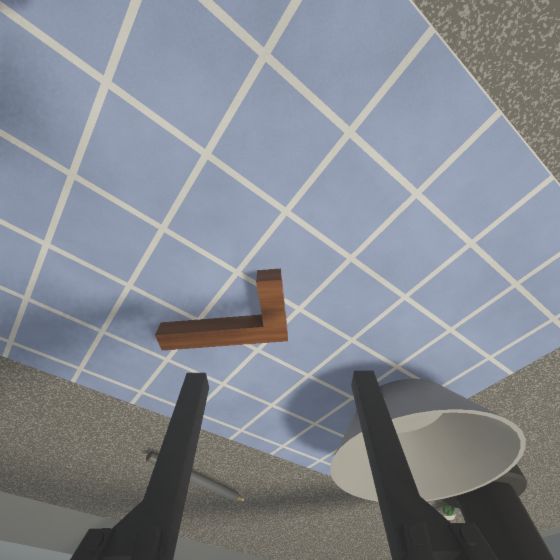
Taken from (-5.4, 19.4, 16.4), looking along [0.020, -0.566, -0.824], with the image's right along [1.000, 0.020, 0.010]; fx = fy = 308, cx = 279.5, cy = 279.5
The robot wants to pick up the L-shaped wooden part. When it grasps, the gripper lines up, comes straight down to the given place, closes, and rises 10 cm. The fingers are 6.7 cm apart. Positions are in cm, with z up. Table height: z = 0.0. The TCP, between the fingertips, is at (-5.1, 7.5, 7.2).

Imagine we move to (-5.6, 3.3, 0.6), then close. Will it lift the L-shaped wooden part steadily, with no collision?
No.

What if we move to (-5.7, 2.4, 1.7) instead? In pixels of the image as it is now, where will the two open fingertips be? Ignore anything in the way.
(221, 362) and (316, 361)

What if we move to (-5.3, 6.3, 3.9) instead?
(217, 346) and (333, 344)

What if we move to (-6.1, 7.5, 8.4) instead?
(178, 404) and (334, 402)

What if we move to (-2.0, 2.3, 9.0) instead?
(274, 476) and (404, 474)

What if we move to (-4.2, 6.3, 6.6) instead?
(231, 386) and (364, 384)

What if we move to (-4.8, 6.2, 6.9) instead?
(217, 392) and (352, 390)

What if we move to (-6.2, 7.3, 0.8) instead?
(209, 299) and (314, 298)
